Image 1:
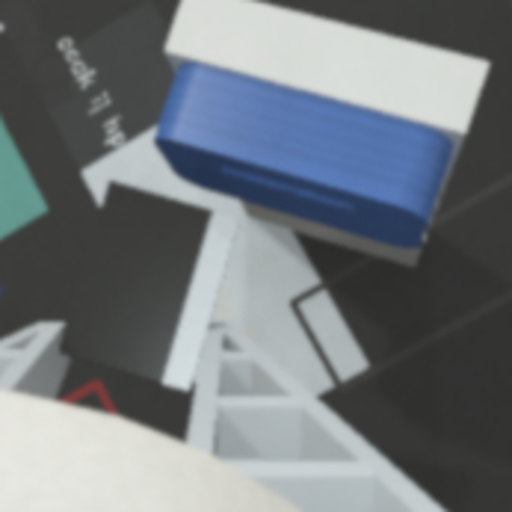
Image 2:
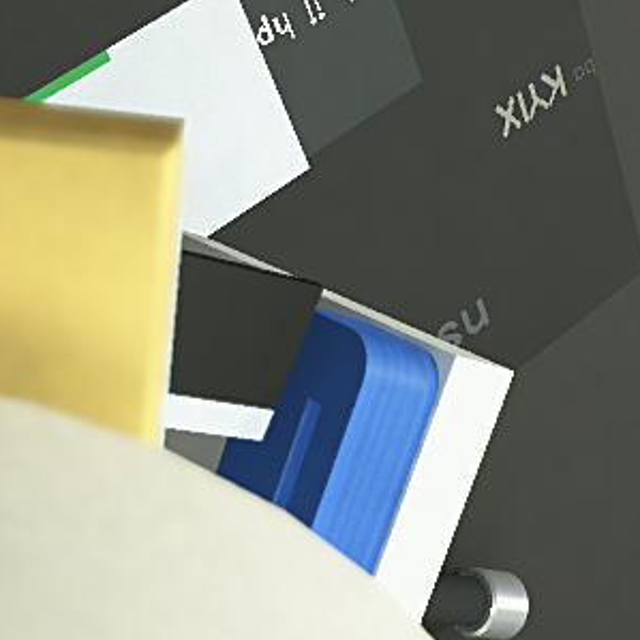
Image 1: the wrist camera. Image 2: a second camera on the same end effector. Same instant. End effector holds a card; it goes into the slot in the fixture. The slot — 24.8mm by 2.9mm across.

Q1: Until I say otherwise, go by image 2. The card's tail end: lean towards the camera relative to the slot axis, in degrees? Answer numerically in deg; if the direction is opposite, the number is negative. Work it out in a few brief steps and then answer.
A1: If it were straight, the card would be seen about 55° from end-on
It's seen about 55° from end-on
Its tail end leans 55 - 55 = 0°
Answer: 0
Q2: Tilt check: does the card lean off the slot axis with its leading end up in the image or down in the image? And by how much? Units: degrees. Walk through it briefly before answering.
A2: Leading end at (289, 362)
10 mm back along its center line: (229, 351)
If it were straight, that would be at (230, 348)
The difference has a component of 3.1 px down in the image
At about 7.39 px/mm, that's 3.1 / 7.39 = 0.4 mm
Its tail end leans asin(0.4 / 10) = 2° that way, so its leading end points up in the image
Answer: Up, 2°
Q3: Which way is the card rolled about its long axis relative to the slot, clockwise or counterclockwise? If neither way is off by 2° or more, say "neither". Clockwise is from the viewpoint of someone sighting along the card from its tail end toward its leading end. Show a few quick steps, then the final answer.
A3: Across its leading end, its midline runs from (259, 436) to (321, 284)
Matched to the slot, that would run from (265, 442) to (314, 280)
So it's rolled about 9° clockwise
Answer: Clockwise
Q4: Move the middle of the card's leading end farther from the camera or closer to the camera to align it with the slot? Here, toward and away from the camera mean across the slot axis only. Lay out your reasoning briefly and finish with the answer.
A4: Image 2: leading end at (289, 362), slot at (287, 481)
Image 1: leading end at (175, 199), slot at (286, 187)
Let g be the gap along the axis, d the offset away from image 2's camera, and s the offset downward in image 2
s ≈ -16.9 mm
In image 2 it looks 2.3 mm out along the axis: 0.81 g + 0.59 d + 0.04 s = 2.3
In image 1 it looks 8.3 mm out along the axis: 0.97 g + 0.24 d - 0.1 s = 8.3
Solving: g = 8.4 mm, d = -6.5 mm
Answer: Farther
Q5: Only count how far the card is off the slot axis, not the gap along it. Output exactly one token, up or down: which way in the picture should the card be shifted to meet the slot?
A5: down
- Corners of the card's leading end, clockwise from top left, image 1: (109, 179), (239, 217), (239, 220), (111, 182)
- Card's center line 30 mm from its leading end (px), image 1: (126, 361)
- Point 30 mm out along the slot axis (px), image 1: (232, 347)
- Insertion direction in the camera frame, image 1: [0.32, -0.95, 0.02]
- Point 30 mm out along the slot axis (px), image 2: (107, 451)
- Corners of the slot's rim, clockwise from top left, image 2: (309, 401), (319, 407), (265, 562), (256, 553)
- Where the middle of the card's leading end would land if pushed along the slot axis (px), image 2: (335, 373)
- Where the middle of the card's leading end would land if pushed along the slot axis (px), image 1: (190, 155)
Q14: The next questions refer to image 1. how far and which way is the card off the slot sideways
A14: 18.0 mm left
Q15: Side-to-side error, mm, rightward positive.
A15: -18.0 mm
